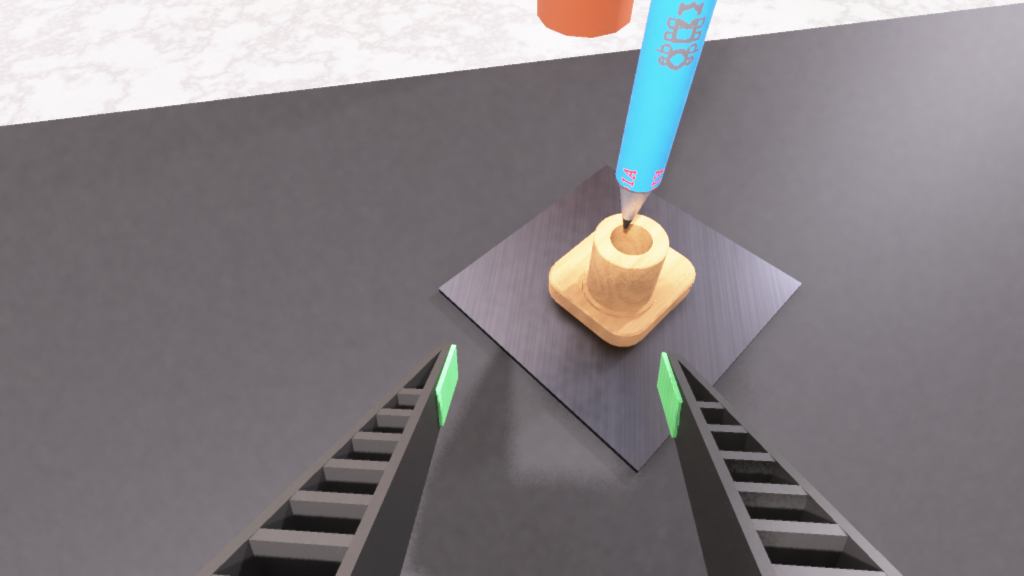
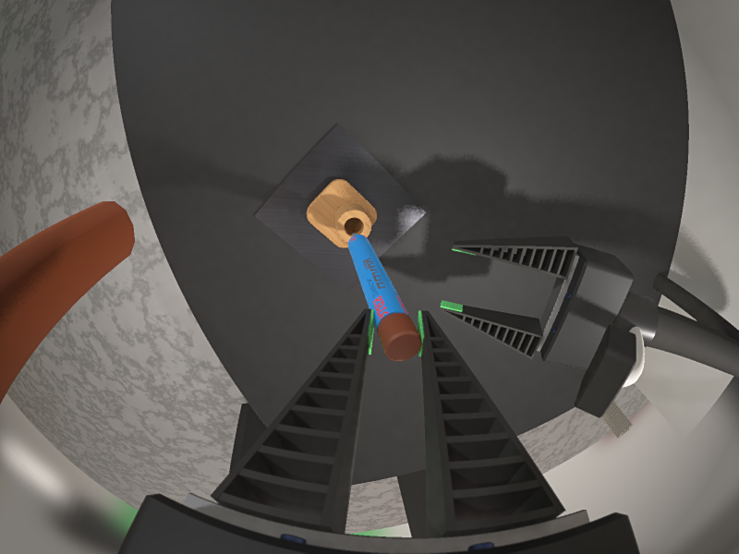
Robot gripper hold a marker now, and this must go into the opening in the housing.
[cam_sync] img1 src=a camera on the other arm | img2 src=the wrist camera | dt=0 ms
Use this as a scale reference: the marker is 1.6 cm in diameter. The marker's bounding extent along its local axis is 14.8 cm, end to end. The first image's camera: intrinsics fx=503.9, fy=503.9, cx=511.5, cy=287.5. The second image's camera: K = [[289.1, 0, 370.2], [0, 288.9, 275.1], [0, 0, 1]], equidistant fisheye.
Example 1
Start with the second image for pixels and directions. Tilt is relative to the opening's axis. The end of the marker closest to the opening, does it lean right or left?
It leans left.

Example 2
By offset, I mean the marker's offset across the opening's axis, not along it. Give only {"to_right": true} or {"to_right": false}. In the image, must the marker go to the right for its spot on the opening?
{"to_right": true}

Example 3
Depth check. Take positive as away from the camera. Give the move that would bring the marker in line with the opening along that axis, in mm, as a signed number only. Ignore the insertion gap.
-3

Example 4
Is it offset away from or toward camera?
Away
